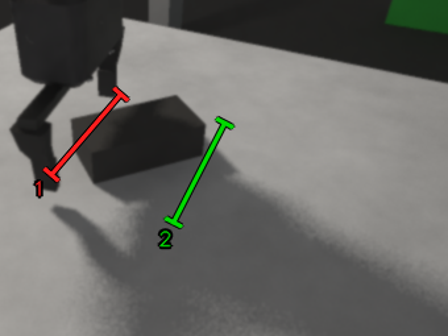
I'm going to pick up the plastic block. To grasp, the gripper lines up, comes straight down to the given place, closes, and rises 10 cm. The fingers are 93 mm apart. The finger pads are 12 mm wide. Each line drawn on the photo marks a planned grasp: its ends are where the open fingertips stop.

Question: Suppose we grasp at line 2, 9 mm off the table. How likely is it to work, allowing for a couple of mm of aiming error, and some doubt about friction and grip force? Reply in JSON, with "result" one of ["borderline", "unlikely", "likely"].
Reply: {"result": "unlikely"}
